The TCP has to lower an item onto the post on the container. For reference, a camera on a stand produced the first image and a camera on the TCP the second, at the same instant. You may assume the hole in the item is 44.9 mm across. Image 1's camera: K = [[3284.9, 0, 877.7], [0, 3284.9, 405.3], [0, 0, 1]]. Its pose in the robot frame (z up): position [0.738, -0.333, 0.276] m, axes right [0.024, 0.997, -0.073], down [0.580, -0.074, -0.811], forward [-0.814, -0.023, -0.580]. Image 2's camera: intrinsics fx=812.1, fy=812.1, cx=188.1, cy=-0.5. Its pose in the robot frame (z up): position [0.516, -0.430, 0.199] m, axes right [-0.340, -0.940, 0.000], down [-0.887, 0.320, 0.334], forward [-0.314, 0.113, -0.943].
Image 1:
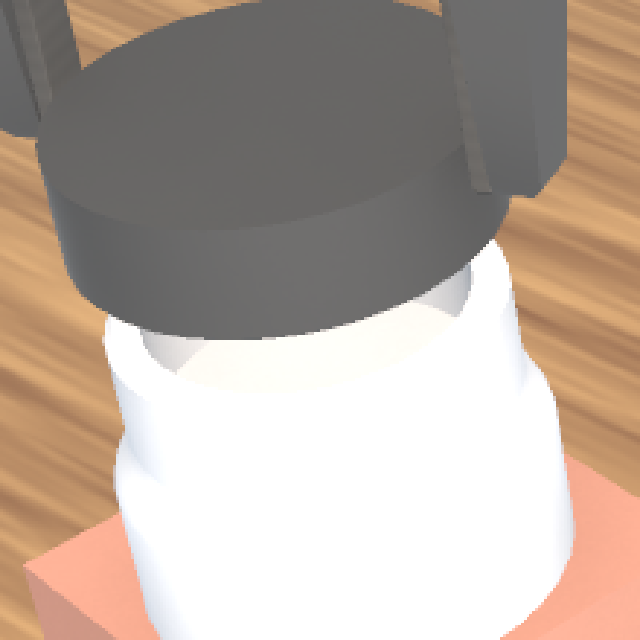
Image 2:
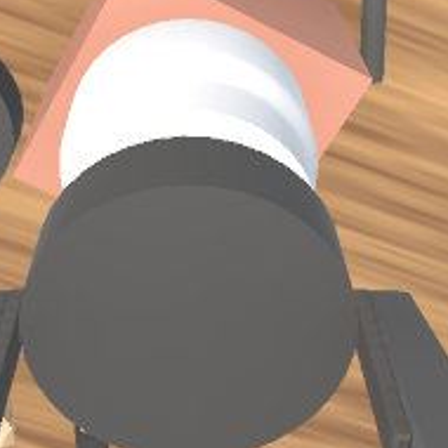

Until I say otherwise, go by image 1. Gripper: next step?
It's lined up and straight, so slide it straight on.
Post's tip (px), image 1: (306, 296)
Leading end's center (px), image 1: (289, 214)
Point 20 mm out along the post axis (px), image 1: (273, 139)
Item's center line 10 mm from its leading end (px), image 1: (272, 134)
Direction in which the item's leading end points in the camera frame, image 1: [0.07, 0.81, 0.58]
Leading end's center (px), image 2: (188, 270)
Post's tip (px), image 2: (188, 230)
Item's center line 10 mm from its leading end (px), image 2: (188, 314)
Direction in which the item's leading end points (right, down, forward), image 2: [0.00, -0.33, 0.94]
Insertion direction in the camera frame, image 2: [0.00, -0.33, 0.94]
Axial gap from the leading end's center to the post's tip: 10.6 mm
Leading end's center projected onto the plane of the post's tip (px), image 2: (188, 230)
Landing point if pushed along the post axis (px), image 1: (306, 296)
